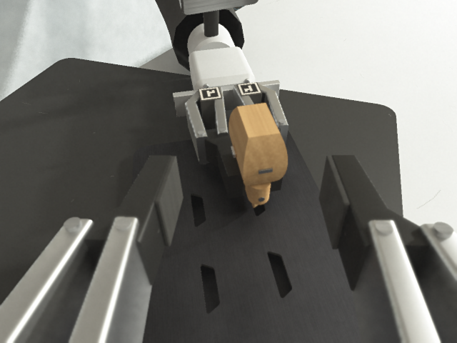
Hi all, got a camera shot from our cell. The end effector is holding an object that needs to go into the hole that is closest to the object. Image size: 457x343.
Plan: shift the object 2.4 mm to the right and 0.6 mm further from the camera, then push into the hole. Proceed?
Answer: Yes. It's already straight, so go ahead.
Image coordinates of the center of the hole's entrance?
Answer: [256, 198]
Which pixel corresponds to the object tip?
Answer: [253, 195]
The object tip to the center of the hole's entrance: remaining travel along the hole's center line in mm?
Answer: 4.4 mm
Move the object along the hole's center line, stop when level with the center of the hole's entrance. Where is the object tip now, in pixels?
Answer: [252, 199]
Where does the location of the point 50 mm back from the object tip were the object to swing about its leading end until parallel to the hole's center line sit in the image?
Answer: [256, 140]
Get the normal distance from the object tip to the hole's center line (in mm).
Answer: 2.5 mm
